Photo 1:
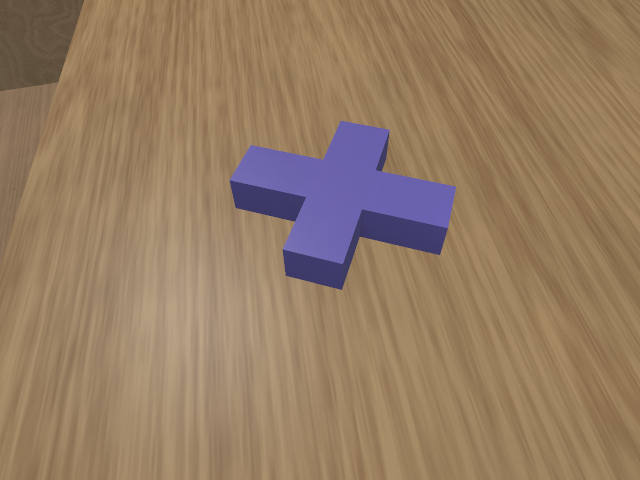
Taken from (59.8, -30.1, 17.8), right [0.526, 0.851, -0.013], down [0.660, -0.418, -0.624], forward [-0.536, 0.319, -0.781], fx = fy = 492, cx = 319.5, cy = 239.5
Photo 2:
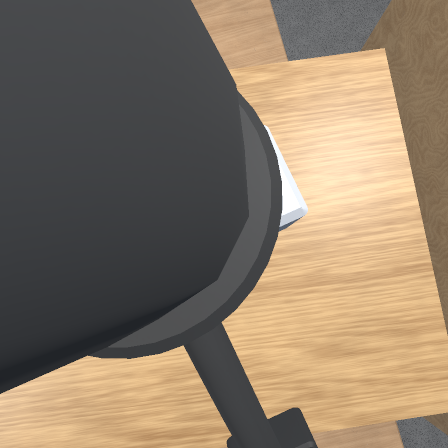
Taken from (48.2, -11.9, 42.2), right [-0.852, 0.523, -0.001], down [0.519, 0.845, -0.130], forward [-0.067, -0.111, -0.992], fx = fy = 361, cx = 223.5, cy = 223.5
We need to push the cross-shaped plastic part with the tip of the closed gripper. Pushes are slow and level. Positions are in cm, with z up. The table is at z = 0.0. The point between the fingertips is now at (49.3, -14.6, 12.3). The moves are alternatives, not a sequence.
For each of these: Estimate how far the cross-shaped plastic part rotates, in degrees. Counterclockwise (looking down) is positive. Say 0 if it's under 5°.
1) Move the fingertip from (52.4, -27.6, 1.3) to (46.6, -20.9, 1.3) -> 0
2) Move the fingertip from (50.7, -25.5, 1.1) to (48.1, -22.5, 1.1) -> 0
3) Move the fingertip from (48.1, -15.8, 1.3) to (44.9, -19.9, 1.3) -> 26
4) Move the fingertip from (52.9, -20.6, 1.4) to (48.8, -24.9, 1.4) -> -34
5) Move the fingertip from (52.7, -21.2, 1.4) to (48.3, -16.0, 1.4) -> 44
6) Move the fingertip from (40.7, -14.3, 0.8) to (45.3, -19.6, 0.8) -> 0
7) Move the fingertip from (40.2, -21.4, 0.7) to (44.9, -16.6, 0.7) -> -39
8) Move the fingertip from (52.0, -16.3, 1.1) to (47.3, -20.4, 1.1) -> 0
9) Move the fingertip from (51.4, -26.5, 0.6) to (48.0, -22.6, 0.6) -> 0
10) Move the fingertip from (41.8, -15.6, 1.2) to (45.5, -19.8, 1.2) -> 0
